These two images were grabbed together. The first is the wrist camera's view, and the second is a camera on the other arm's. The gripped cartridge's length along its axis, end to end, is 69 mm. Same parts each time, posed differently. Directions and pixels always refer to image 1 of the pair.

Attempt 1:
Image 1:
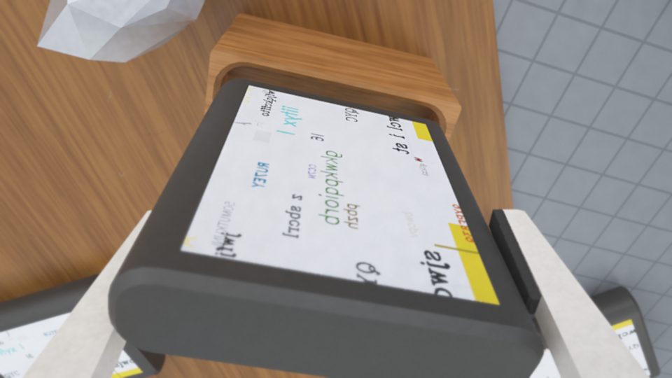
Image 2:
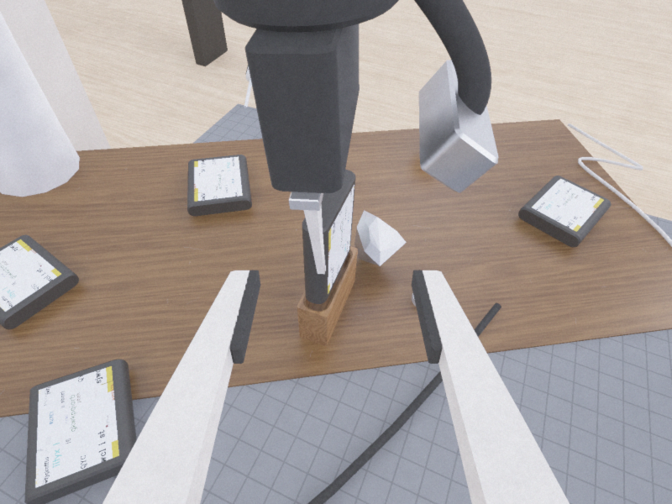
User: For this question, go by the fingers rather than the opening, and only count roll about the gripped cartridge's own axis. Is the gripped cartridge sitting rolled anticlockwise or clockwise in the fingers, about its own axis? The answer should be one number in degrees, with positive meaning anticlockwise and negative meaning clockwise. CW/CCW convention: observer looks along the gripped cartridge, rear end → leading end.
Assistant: -13

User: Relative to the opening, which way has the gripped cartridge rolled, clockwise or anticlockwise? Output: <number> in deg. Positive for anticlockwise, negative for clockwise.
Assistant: 0

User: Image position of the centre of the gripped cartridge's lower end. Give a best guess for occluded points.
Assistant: (332, 124)

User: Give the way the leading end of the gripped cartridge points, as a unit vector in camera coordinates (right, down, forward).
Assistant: [-0.01, -0.53, 0.85]

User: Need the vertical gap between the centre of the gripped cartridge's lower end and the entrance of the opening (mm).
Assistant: 5

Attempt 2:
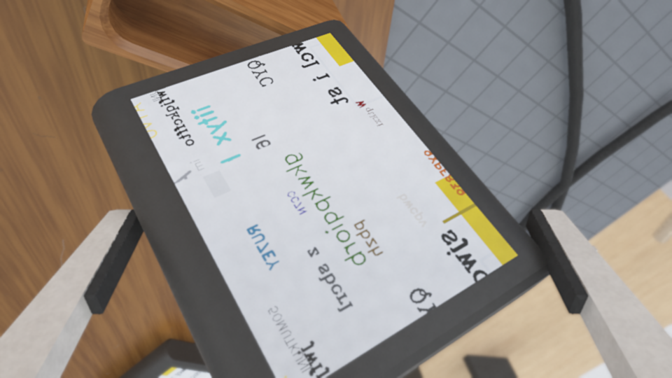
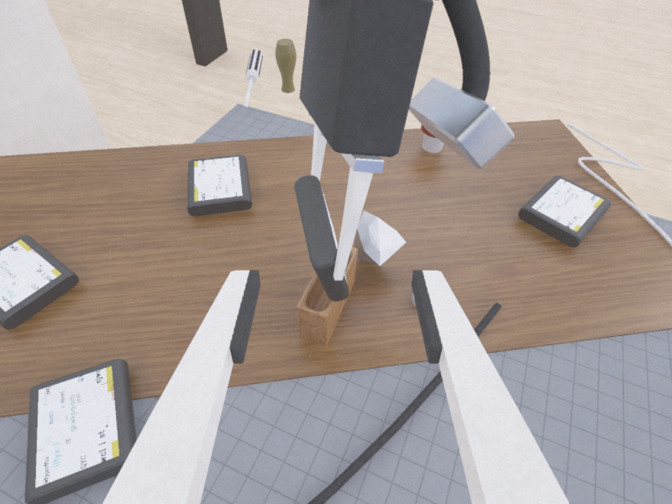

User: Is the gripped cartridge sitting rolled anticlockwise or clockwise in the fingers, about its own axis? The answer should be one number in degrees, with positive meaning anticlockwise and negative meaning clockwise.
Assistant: -7

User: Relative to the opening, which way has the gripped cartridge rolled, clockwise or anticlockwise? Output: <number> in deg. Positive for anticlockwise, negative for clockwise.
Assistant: 32

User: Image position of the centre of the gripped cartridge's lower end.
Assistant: (230, 74)

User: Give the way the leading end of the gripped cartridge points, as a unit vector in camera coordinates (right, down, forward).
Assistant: [-0.53, -0.75, 0.40]

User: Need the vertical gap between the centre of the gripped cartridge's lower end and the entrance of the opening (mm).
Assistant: 10

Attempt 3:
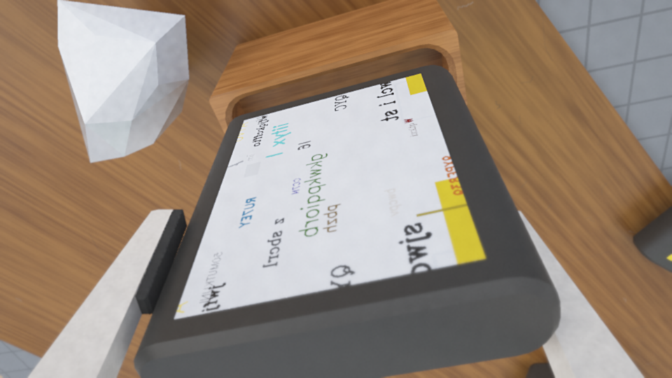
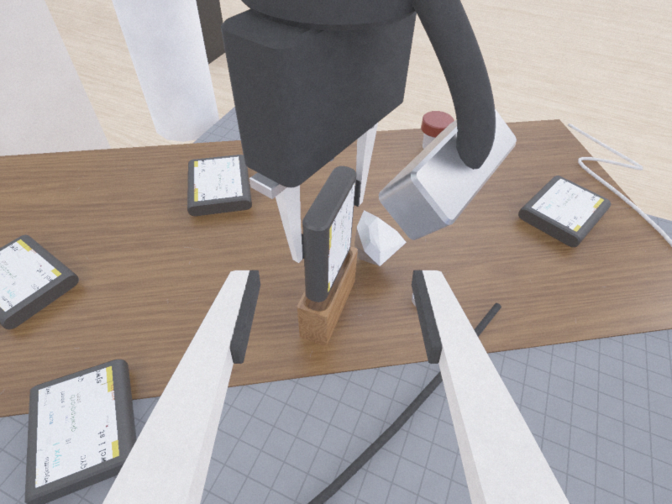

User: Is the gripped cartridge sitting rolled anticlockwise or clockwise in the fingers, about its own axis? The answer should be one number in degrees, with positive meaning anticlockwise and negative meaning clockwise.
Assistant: 16

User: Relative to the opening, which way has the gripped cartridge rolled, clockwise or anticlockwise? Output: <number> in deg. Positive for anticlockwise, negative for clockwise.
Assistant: 0

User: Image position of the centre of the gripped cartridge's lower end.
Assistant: (338, 115)

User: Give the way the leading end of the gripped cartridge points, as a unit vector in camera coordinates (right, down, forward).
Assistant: [0.01, -0.58, 0.81]

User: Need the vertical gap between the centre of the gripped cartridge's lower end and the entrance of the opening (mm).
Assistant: 7

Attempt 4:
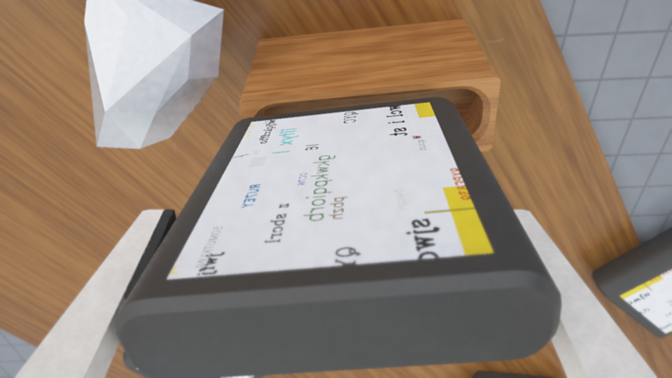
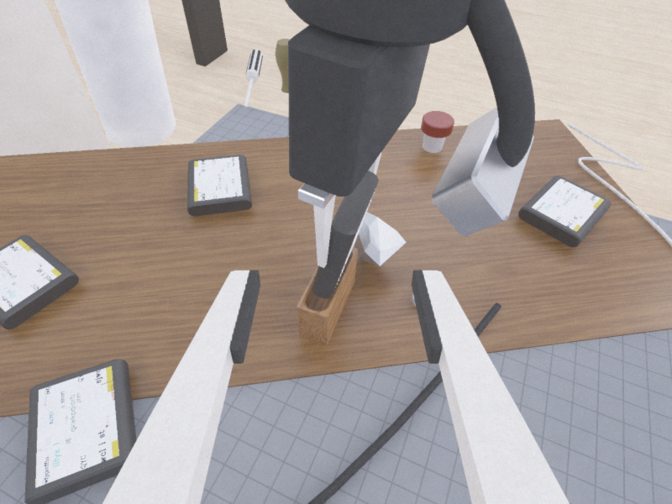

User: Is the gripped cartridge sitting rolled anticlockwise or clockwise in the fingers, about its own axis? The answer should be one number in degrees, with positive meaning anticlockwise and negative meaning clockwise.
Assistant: 7

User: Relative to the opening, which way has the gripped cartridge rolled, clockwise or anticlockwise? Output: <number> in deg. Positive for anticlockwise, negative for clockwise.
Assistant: 2

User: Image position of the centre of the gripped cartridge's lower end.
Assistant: (343, 133)

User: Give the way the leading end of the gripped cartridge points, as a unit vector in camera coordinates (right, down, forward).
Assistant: [0.04, -0.48, 0.88]

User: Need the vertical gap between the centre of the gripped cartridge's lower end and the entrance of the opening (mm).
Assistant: 3
